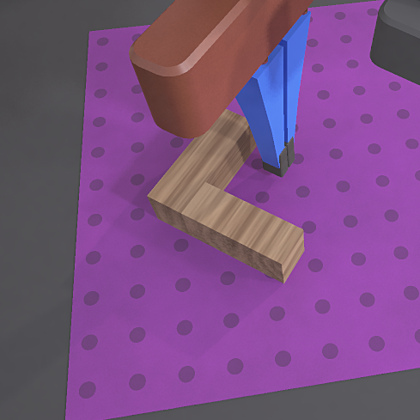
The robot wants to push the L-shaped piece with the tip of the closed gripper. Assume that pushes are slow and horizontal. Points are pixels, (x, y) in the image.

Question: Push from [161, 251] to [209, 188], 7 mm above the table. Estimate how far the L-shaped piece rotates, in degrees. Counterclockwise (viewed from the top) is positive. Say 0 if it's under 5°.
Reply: -28
